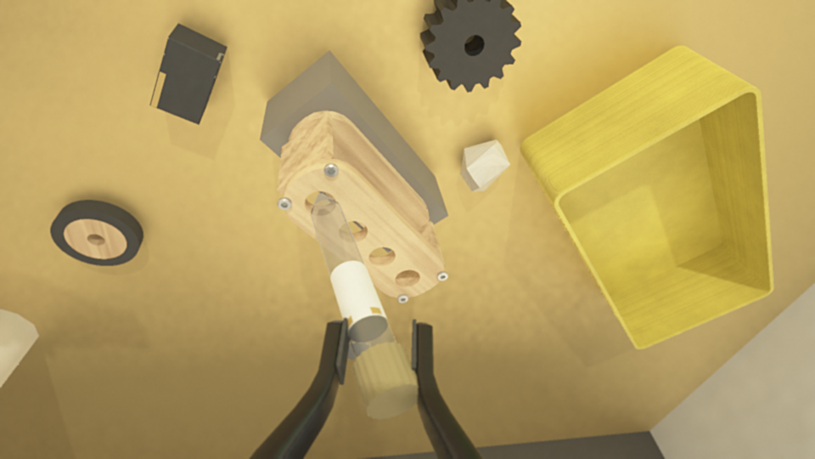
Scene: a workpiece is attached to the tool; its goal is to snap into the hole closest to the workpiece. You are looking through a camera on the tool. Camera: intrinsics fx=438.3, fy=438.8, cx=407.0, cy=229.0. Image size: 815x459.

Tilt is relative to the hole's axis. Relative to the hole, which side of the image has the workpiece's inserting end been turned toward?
Left
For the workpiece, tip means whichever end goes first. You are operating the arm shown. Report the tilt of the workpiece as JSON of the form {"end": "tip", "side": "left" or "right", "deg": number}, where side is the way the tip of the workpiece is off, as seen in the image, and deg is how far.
{"end": "tip", "side": "left", "deg": 11}
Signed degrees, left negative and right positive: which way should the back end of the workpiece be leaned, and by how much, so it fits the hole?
-11°
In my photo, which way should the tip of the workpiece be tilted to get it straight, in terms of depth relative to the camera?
Toward the camera
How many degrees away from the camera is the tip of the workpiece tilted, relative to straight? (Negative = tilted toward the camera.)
2°
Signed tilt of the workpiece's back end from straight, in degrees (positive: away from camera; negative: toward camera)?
-2°
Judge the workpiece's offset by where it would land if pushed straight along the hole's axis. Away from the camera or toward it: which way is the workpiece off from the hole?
toward
